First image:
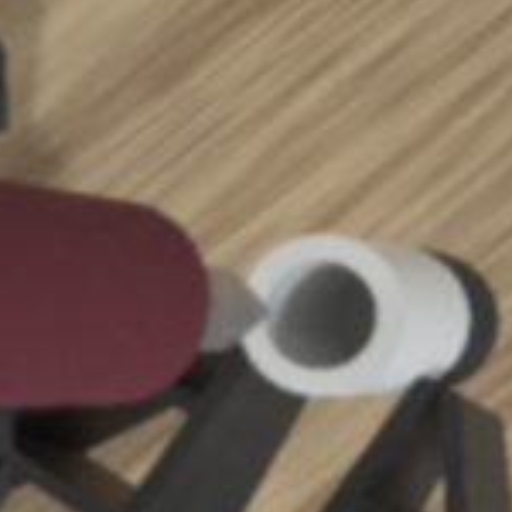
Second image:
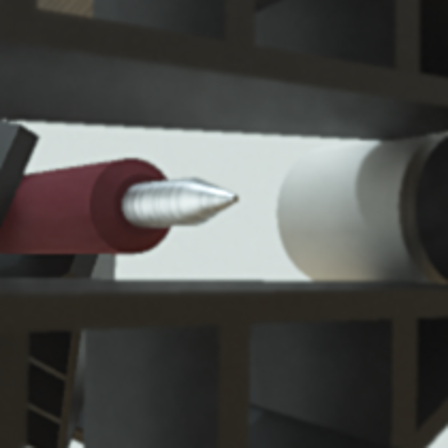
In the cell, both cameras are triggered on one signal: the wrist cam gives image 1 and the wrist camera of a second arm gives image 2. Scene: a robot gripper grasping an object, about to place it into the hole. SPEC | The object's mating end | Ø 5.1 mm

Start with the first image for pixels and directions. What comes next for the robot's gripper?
Shift the object 2.3 mm away from the viewer. Then guide it straight in.
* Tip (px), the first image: (263, 312)
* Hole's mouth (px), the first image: (319, 315)
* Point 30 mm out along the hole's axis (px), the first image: (128, 304)
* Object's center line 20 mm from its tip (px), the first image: (119, 302)
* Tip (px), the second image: (236, 198)
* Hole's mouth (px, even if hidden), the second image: (331, 215)
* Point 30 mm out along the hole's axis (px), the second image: (155, 221)
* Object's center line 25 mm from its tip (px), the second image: (117, 207)
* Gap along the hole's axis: 15.8 mm
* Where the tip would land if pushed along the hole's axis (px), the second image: (339, 191)
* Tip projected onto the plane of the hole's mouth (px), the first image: (351, 317)
